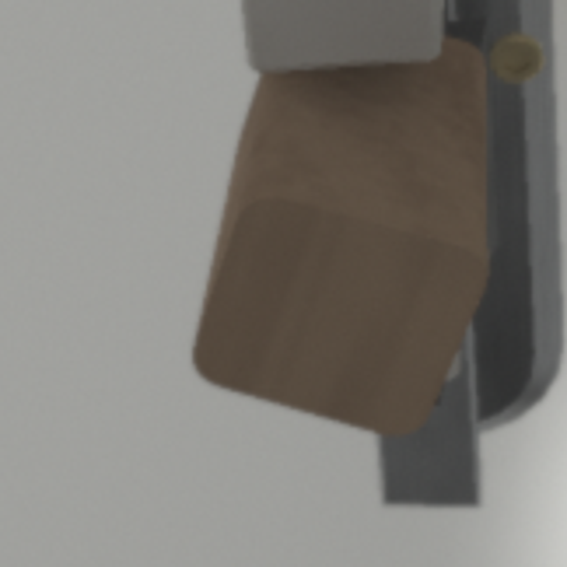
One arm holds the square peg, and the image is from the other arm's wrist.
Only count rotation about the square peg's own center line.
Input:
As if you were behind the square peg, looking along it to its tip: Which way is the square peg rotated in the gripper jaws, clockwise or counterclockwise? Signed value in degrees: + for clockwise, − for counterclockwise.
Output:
-21

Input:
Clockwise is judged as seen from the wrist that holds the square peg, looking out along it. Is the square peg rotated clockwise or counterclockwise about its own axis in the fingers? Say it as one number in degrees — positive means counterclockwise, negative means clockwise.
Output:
21

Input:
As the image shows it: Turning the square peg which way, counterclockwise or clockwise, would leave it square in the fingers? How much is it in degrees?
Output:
Counterclockwise, 21°

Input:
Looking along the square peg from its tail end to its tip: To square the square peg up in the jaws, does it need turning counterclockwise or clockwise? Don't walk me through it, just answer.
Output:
Clockwise
